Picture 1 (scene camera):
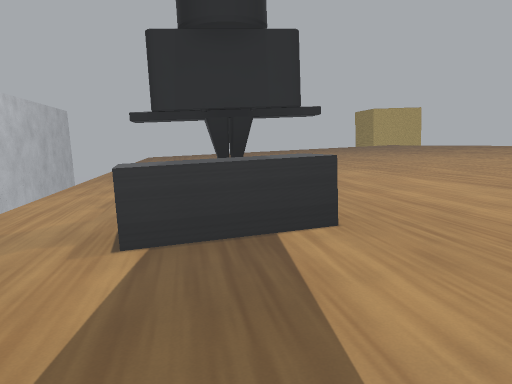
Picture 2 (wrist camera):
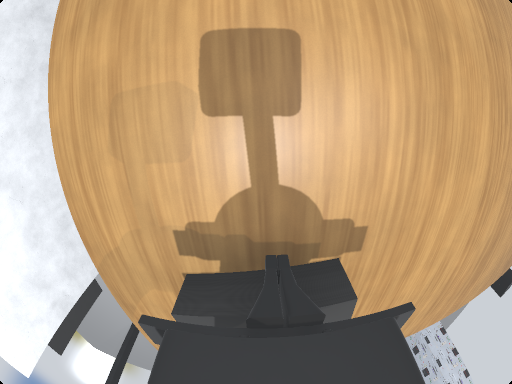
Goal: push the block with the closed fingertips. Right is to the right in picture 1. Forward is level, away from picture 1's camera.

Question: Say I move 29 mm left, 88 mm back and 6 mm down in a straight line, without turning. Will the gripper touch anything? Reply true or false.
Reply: true
